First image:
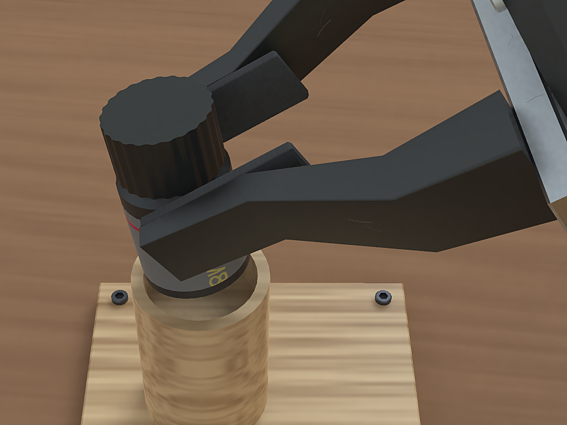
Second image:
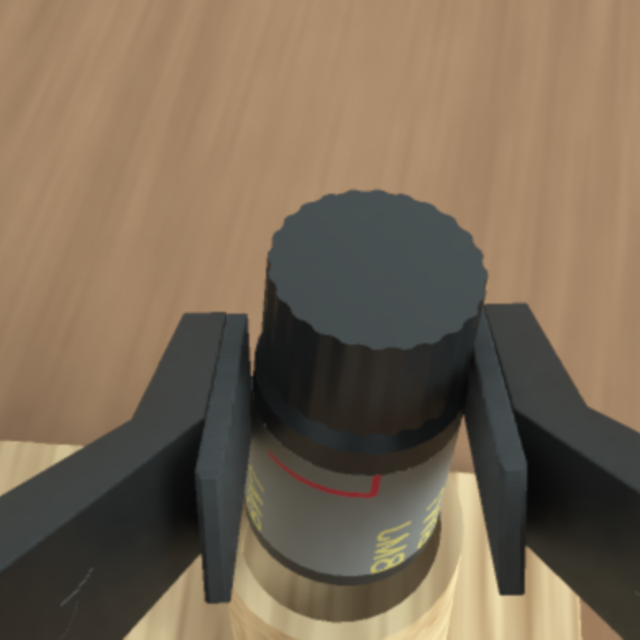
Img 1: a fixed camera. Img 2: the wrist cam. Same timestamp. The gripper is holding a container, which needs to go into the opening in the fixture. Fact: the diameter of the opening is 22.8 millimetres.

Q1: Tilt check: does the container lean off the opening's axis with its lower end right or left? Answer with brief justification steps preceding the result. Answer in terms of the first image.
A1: Lower end at (198, 266)
30 mm back along its center line: (166, 147)
If it were straight, that would be at (193, 155)
The difference has a component of 26.2 px left
At about 5.64 px/mm, that's 26.2 / 5.64 = 4.6 mm
Its top leans asin(4.6 / 30) = 9° that way, so its lower end points right
Answer: Right
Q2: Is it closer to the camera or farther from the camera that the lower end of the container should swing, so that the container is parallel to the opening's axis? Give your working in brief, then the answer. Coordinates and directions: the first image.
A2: If it were straight, the container would be seen about 41° from end-on
It's seen about 47° from end-on
Its top leans 47 - 41 = 6° farther from the camera, so its lower end points closer to the camera
Answer: Farther
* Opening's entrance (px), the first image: (200, 275)
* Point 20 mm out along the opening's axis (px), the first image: (197, 205)
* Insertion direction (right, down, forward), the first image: [-0.02, 0.69, 0.72]
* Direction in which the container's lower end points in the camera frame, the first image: [0.14, 0.74, 0.66]
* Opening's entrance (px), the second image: (339, 520)
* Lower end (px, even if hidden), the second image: (339, 508)
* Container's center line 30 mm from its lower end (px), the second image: (368, 327)
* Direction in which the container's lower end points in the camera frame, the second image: [-0.08, 0.76, 0.65]
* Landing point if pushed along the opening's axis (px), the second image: (339, 518)
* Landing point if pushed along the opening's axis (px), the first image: (199, 275)
